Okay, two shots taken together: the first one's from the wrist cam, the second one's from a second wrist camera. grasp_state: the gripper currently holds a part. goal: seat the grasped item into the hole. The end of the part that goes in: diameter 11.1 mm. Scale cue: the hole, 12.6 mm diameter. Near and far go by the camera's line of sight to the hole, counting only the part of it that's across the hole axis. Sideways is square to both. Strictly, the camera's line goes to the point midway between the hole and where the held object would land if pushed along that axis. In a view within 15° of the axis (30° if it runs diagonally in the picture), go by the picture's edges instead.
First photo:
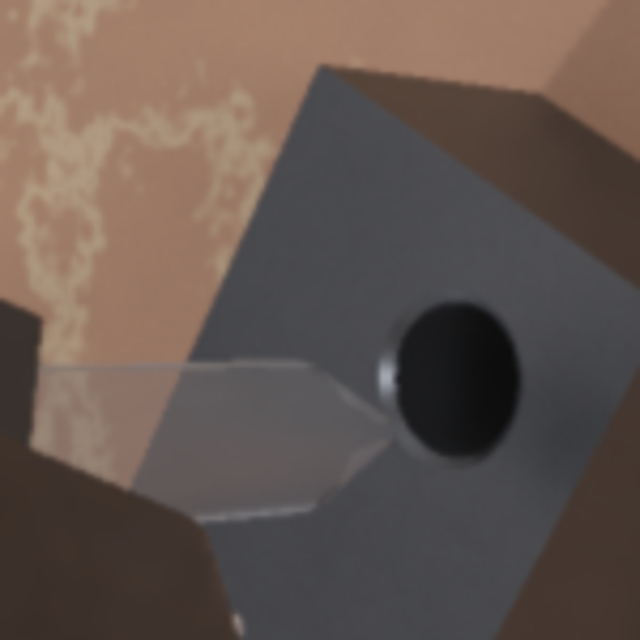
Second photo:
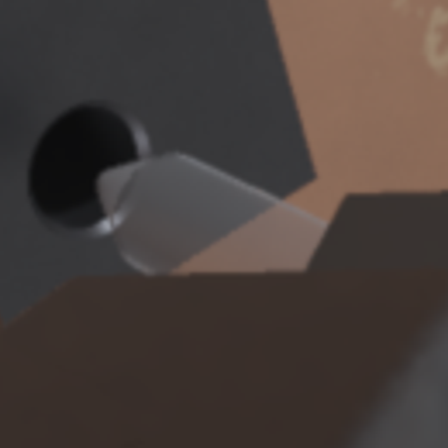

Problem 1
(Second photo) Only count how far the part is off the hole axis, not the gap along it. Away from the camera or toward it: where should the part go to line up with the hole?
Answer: Away from it
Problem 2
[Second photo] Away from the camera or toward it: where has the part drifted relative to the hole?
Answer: Toward it
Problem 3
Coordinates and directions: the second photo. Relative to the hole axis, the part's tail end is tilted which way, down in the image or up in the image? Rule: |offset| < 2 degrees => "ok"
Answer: ok
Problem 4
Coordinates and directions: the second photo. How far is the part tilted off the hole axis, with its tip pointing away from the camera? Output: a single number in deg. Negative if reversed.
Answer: 0
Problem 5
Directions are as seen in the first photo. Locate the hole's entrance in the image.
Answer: x=449, y=379
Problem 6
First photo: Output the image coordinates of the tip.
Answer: x=377, y=431
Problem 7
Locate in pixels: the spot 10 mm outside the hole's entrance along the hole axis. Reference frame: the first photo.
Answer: x=369, y=382
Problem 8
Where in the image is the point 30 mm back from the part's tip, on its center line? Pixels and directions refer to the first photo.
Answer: x=92, y=448
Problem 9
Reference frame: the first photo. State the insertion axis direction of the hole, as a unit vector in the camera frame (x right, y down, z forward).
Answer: [0.68, -0.01, 0.73]
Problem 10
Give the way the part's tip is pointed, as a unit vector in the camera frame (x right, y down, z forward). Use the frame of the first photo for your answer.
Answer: [0.68, -0.01, 0.73]
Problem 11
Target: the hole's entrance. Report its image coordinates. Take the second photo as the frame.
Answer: x=89, y=170
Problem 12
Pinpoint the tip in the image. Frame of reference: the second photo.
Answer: x=110, y=184
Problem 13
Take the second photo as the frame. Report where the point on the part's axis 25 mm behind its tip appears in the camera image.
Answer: x=258, y=263
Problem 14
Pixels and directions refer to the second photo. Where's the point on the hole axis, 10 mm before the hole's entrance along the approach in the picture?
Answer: x=140, y=197
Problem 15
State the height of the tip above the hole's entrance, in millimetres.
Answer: 9.7 mm
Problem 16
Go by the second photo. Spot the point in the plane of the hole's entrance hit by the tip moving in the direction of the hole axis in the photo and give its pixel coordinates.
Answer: x=61, y=157
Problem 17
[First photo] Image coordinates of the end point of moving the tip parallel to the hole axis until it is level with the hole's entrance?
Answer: x=454, y=426
